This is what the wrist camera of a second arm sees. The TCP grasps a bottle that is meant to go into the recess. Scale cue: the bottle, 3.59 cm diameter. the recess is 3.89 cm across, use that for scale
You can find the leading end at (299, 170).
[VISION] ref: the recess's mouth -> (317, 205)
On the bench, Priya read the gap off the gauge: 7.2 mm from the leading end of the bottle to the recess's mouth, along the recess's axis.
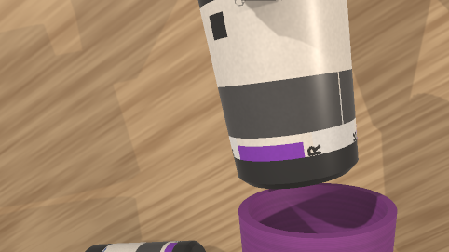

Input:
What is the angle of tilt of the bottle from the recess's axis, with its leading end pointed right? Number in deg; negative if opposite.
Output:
7

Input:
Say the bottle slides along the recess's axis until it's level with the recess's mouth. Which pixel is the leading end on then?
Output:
(299, 193)

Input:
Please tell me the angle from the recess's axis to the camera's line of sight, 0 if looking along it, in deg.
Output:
70°

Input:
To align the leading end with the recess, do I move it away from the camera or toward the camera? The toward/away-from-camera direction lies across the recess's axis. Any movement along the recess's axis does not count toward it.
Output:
toward

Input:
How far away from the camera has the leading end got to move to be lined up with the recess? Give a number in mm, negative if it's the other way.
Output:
-10.4

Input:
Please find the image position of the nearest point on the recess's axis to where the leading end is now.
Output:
(317, 180)

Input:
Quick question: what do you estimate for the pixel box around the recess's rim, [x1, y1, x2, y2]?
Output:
[248, 185, 387, 233]

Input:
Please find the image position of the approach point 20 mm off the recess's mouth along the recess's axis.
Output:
(317, 132)

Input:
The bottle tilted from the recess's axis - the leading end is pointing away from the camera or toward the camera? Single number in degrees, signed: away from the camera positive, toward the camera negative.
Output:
1

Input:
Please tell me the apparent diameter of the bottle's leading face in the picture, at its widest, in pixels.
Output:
106 px

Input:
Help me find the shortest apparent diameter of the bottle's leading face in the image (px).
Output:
29 px
